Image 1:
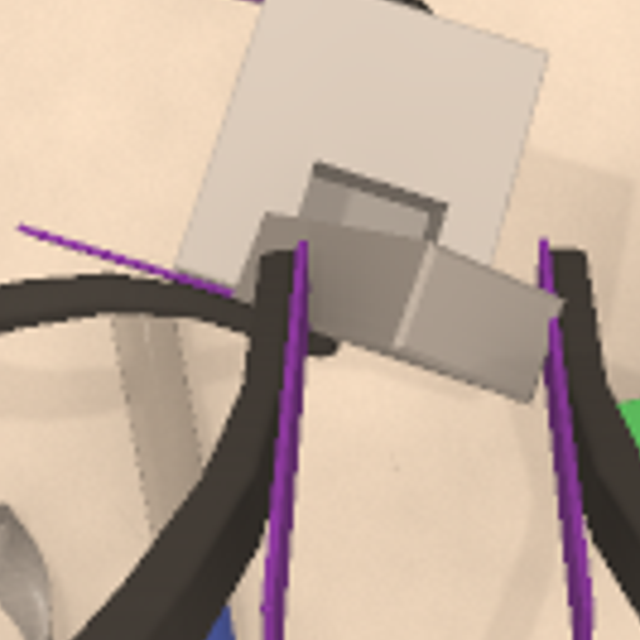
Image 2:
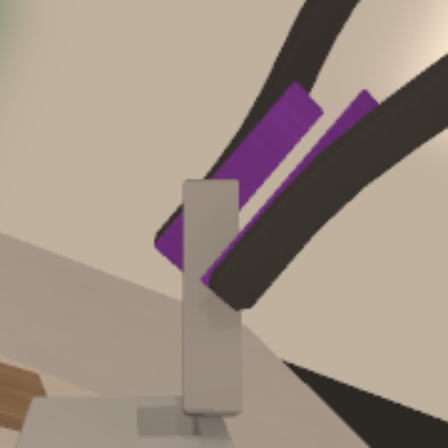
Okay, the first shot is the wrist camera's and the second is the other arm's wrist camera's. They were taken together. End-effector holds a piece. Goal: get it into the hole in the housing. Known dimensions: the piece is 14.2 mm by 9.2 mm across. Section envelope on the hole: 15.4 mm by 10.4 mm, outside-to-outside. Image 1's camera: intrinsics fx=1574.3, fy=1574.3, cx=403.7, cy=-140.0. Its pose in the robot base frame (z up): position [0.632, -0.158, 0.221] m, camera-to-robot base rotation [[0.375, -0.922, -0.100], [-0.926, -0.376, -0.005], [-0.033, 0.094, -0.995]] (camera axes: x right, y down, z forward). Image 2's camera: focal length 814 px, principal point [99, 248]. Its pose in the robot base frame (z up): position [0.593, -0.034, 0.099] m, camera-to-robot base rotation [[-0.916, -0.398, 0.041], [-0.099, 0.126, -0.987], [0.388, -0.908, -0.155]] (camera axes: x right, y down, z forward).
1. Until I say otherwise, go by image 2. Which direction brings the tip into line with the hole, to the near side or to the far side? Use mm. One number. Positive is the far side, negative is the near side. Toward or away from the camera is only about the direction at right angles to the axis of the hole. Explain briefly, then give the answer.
Tip at [211, 415], hole at [167, 420]
Gap along the axis ≈ 2.6 mm
Pushed straight in, it lands at [211, 430]
Its miss has a component of 9.0 px to the near side
Scale that way ≈ 2.0 px/mm
Offset = 9.0 / 2.0 = 4.5 mm
=> 4.5

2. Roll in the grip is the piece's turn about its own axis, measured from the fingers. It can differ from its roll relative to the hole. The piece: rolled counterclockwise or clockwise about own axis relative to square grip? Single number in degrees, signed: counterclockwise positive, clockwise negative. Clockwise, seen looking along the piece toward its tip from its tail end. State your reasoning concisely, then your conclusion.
Across its tip, its midline runs from [187, 414] to [236, 415]
Square in the fingers, that would run from [189, 414] to [233, 416]
So it's rolled about 23° clockwise
=> -23

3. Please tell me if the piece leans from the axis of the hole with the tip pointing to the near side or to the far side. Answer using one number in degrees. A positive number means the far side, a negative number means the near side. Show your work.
If it were straight, the piece would be seen about 71° from end-on
It's seen about 92° from end-on
Its tail end leans 92 - 71 = 21° to the far side, so its tip points to the near side
=> -21

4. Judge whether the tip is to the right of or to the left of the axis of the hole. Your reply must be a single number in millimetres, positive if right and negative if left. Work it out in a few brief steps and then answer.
Tip at [211, 415], hole at [167, 420]
Gap along the axis ≈ 2.6 mm
Pushed straight in, it lands at [211, 430]
Its miss has a component of 44.4 px right
Scale that way ≈ 5.93 px/mm
Offset = 44.4 / 5.93 = 7.5 mm
=> 7.5

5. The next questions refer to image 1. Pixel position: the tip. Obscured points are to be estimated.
[304, 277]

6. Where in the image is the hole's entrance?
[368, 228]

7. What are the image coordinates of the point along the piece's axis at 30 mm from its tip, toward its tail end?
[434, 311]

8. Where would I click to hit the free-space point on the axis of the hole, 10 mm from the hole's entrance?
[377, 222]

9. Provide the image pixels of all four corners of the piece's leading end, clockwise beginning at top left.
[265, 218], [369, 262], [342, 335], [236, 293]

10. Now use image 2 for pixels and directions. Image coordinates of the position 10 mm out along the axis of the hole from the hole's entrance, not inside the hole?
[166, 364]

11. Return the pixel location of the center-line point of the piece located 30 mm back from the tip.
[209, 240]

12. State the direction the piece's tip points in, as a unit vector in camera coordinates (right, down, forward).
[-0.02, 0.97, -0.23]

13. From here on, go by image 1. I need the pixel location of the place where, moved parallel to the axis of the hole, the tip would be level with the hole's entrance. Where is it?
[303, 278]
